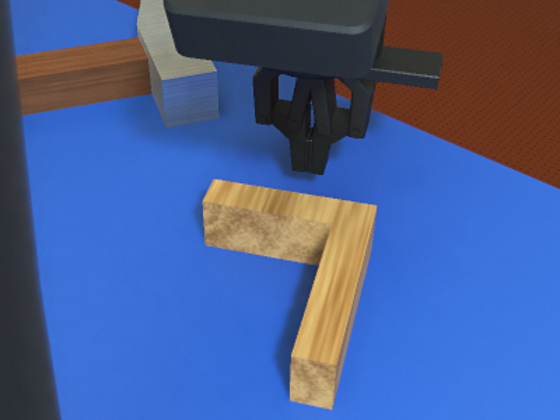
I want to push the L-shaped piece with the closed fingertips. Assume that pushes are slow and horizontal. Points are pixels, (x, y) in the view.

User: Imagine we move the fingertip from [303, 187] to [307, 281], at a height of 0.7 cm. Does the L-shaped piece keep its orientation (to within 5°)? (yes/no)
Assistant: yes
